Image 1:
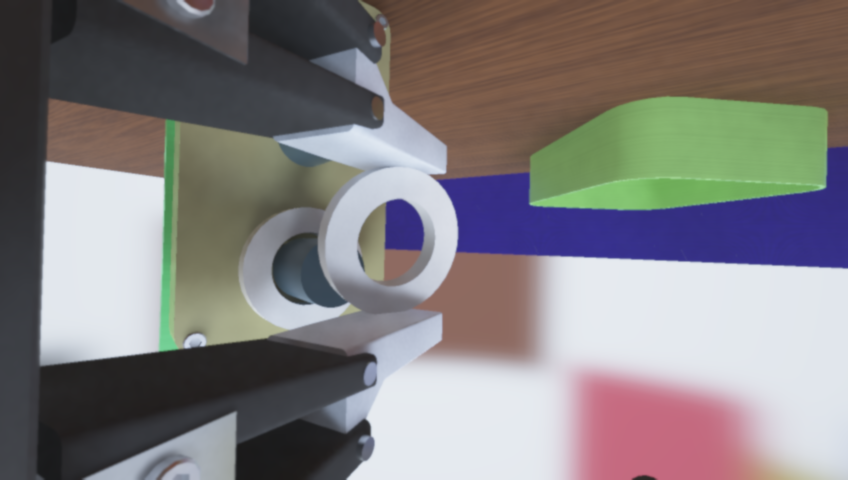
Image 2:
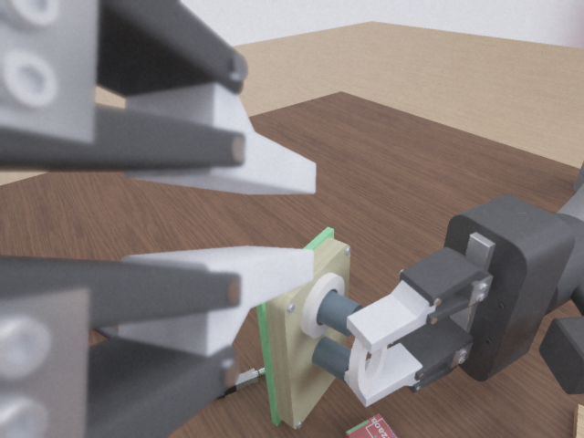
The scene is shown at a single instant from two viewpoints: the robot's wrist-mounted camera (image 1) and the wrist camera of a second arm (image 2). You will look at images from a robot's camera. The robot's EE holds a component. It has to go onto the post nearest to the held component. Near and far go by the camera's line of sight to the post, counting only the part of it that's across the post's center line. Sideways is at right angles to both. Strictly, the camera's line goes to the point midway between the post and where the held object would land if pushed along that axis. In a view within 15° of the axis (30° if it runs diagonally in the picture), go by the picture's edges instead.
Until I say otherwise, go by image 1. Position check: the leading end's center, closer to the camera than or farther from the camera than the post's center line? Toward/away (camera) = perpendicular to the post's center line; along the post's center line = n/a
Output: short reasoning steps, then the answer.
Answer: Image 1: leading end at (388, 239), post at (334, 273)
Image 2: leading end at (364, 354), post at (354, 320)
Let g be the gap along the axis, d the offset away from image 1's camera, and s the offset downward in image 1
s ≈ -12.2 mm
In image 1 it looks 13.8 mm out along the axis: 0.45 g + 0.89 d + 0.1 s = 13.8
In image 2 it looks 13.8 mm out along the axis: 0.95 g - 0.21 d - 0.22 s = 13.8
Solving: g = 13.9 mm, d = 9.9 mm
=> Farther
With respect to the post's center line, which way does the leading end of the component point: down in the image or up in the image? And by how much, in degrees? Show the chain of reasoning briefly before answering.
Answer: Leading end at (388, 239)
10 mm back along its center line: (405, 245)
If it were straight, that would be at (408, 239)
The difference has a component of 6.5 px down in the image
At about 3.47 px/mm, that's 6.5 / 3.47 = 1.9 mm
Its rear end leans asin(1.9 / 10) = 11° that way, so its leading end points up in the image
=> 11 degrees up
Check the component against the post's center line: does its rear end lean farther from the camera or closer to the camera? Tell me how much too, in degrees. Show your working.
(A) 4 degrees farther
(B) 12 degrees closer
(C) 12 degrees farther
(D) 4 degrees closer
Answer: If it were straight, the component would be seen about 34° from end-on
It's seen about 30° from end-on
Its rear end leans 34 - 30 = 4° closer to the camera, so its leading end points farther from the camera
=> D
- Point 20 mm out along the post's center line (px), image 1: (367, 279)
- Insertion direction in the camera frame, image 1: [-0.64, -0.01, 0.77]
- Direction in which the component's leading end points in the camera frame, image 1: [-0.55, -0.19, 0.81]
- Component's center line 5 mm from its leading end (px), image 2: (371, 356)
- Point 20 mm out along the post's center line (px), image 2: (382, 334)
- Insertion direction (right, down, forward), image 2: [-0.79, -0.31, 0.52]
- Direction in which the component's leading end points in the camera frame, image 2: [-0.82, -0.11, 0.56]
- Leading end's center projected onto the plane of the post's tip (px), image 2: (345, 343)
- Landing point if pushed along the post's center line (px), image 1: (365, 238)
